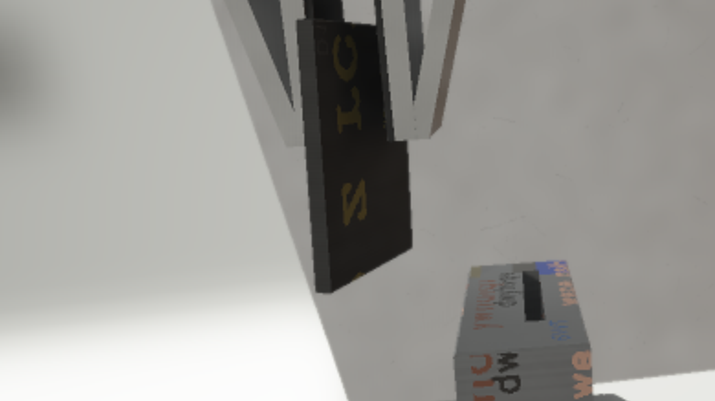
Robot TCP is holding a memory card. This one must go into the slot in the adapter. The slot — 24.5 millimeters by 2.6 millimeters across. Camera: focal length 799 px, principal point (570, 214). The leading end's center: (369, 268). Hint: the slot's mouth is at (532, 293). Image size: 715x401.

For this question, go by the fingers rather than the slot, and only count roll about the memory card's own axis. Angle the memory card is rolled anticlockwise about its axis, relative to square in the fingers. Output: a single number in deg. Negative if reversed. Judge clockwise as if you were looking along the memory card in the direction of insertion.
-16.7
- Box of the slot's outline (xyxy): [522, 270, 545, 321]

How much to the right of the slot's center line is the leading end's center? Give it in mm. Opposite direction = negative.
-21.9
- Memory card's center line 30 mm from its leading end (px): (355, 39)

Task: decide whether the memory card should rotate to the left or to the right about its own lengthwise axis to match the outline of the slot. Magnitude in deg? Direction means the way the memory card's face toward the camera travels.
Right, 16.7°

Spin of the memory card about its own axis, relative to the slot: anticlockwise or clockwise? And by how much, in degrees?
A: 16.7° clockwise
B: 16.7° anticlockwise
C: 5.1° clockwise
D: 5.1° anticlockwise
A
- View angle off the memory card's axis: 75.9°
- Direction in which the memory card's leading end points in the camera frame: [0.01, 0.98, 0.19]
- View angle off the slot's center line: 73.2°

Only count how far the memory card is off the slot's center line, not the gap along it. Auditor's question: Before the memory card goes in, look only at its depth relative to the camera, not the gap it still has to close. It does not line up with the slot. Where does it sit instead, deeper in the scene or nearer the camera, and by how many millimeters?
Nearer the camera, 1.9 mm

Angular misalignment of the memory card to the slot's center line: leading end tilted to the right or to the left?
Left

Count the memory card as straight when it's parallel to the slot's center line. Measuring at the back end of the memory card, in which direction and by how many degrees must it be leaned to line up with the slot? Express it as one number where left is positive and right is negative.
+2.4°
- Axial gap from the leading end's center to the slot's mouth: 6.2 mm
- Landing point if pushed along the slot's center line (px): (373, 312)

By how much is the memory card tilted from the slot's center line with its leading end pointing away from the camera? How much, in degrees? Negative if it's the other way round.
-0.2
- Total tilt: 2.4°
